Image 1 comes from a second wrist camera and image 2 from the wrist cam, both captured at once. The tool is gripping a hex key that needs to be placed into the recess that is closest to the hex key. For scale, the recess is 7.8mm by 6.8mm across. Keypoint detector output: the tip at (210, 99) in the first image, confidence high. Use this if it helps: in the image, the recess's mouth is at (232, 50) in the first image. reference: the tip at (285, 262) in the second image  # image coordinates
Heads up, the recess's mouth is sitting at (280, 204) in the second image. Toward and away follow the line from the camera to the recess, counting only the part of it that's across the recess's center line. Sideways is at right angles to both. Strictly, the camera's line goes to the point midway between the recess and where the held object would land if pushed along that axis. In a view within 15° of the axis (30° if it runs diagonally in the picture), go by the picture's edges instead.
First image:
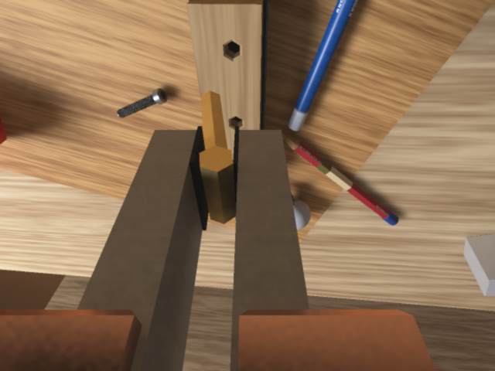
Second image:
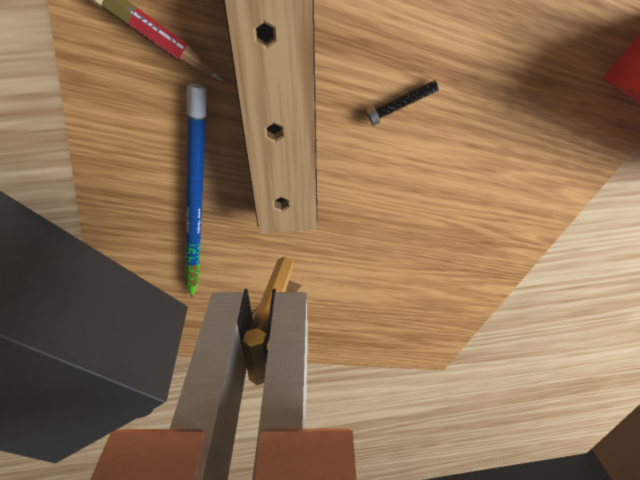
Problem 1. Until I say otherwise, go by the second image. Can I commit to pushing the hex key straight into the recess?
Not yet. Tilt the hex key's back end 14.7 deg to the right and 5.7 deg further from the camera, pivoting on its tip. Move the hex key 0.5 mm to the left. Then push it straight in.
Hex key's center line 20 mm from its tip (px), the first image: (214, 138)
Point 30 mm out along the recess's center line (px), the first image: (220, 79)
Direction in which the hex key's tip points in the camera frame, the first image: [-0.14, -0.77, 0.62]
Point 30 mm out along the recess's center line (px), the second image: (283, 241)
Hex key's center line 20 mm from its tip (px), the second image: (273, 295)
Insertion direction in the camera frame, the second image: [-0.12, -0.62, 0.77]
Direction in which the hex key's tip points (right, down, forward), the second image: [0.14, -0.54, 0.83]
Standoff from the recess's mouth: 45.0 mm
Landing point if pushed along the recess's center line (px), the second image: (281, 203)
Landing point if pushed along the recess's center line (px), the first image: (231, 51)
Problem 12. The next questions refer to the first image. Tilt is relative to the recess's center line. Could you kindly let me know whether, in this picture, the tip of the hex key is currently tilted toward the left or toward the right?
The tip is tilted toward the left.
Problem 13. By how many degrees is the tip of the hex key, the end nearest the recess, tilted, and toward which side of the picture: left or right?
15.7° to the left
